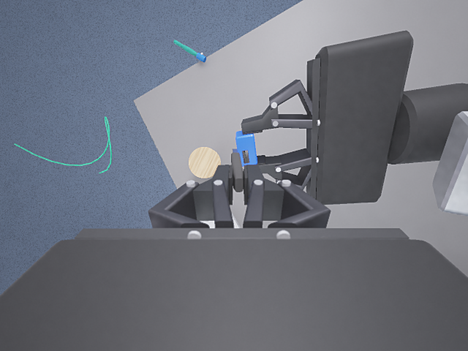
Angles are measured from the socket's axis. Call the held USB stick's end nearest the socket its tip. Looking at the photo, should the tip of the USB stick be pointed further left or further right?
It should be pointed further right.
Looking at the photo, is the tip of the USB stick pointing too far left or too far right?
It's pointing too far left.
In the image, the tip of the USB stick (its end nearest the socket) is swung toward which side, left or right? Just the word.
left
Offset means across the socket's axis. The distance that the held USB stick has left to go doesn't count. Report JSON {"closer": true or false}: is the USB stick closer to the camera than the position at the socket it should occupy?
{"closer": true}
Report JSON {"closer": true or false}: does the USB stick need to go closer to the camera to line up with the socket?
{"closer": false}
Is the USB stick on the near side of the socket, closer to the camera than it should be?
Yes
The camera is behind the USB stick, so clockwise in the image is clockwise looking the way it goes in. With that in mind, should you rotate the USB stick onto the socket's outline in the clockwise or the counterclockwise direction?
Rotate it in the counterclockwise direction.
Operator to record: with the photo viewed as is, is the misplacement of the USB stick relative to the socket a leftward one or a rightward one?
Leftward
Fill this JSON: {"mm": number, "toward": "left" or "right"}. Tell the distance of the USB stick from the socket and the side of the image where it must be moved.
{"mm": 10.2, "toward": "right"}
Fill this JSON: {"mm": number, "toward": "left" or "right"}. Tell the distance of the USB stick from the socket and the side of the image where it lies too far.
{"mm": 10.2, "toward": "left"}
